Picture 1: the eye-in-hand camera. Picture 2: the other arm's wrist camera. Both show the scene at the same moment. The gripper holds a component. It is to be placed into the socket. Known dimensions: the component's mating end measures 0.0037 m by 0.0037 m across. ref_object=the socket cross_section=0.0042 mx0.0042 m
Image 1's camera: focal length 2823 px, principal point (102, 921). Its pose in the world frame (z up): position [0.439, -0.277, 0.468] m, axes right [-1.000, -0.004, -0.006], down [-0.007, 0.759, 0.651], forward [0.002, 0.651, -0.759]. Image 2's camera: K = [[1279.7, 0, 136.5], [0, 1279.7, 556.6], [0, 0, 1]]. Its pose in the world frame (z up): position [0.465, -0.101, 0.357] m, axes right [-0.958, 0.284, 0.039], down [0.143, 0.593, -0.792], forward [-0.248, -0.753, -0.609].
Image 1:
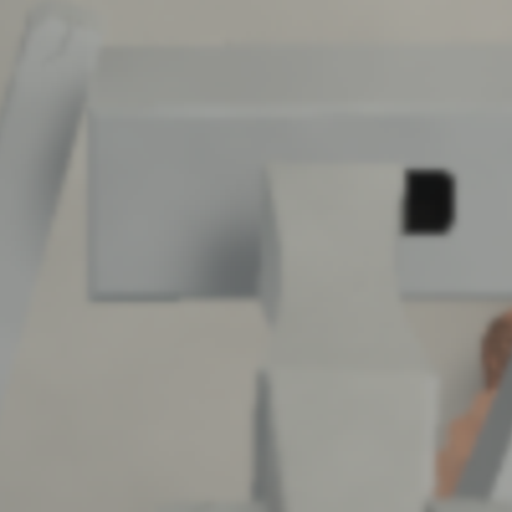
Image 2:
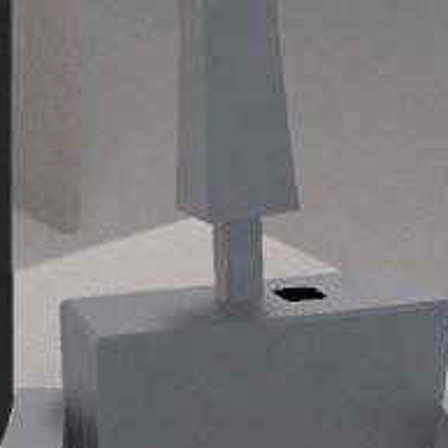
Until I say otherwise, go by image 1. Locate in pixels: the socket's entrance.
(421, 203)
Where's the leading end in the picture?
(329, 205)
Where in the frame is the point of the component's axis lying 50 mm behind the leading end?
(343, 456)
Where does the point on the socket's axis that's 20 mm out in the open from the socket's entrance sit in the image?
(454, 307)
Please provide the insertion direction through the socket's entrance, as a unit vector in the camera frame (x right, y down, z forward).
[0.01, -0.51, 0.86]
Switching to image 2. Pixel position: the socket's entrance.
(299, 293)
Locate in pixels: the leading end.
(239, 296)
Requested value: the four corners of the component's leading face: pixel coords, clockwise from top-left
(213, 294), (251, 289), (266, 298), (227, 304)
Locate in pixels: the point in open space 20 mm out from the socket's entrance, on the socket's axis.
(311, 55)
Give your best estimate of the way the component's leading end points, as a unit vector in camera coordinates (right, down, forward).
[0.08, 0.90, 0.43]
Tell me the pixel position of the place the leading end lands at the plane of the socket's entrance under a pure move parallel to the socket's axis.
(239, 300)
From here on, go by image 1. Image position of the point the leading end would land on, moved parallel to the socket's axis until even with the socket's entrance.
(329, 203)
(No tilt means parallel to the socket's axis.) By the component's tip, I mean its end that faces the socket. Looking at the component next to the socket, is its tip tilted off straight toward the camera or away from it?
Its tip is tilted off away from the camera.
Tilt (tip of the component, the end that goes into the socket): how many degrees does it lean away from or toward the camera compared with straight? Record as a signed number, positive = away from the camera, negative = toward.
4°
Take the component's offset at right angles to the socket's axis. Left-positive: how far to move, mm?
-5.5 mm
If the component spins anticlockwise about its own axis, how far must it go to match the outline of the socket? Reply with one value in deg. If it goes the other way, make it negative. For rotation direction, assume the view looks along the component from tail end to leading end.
1
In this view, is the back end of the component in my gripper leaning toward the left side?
Yes
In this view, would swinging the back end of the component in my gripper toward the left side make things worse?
Yes
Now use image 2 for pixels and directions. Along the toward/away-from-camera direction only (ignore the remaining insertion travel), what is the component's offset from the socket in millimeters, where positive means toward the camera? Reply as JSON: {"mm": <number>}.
{"mm": 2.2}
